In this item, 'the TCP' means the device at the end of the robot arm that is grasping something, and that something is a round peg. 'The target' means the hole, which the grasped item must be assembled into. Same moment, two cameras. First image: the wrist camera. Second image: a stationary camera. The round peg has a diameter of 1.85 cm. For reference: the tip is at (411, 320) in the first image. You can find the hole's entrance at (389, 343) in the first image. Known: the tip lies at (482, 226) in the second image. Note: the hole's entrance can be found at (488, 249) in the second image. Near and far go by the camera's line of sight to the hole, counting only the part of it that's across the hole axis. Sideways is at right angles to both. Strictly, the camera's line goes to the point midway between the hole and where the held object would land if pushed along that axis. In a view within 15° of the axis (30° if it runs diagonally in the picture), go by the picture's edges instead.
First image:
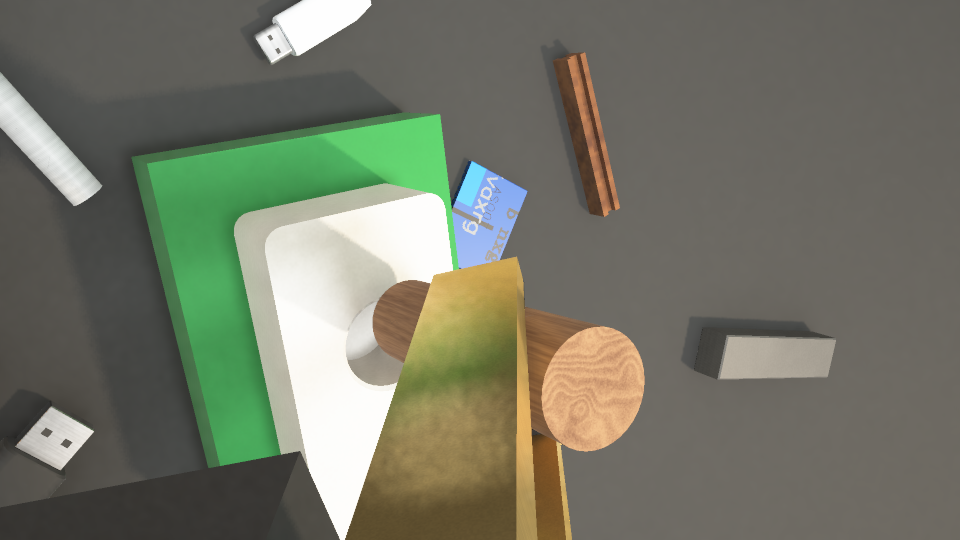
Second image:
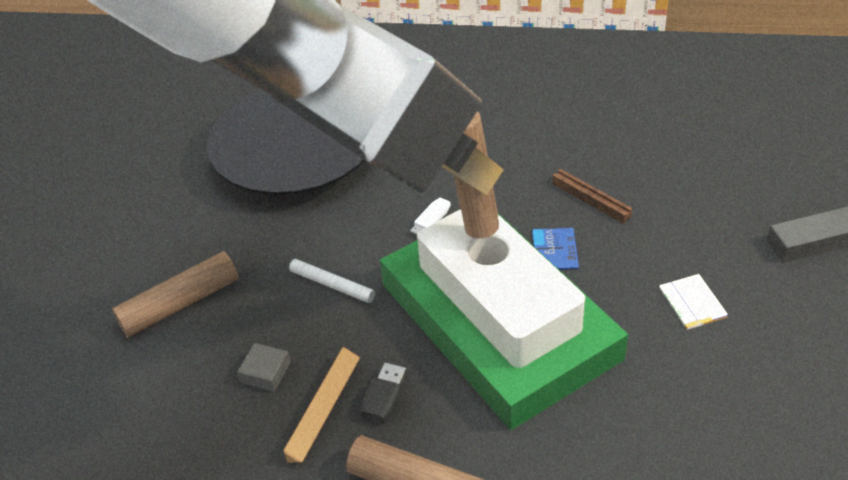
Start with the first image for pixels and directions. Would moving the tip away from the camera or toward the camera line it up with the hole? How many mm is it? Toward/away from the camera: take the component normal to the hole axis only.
Away, 4 mm
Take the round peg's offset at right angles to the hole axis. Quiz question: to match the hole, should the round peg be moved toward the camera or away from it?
Away from it
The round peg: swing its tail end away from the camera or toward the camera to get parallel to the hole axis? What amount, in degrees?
Away, 8°
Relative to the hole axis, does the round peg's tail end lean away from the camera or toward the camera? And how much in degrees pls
Toward, 8°
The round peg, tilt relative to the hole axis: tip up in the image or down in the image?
Down
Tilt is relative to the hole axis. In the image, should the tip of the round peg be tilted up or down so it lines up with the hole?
up
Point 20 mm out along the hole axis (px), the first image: (430, 368)
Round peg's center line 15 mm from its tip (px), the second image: (477, 205)
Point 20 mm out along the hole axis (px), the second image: (487, 222)
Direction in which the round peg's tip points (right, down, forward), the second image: [0.19, 0.74, 0.64]
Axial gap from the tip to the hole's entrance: 9 mm
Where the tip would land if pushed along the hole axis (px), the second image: (482, 239)
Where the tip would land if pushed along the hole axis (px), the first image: (392, 310)
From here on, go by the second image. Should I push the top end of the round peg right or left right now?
Right
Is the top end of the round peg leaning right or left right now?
Left
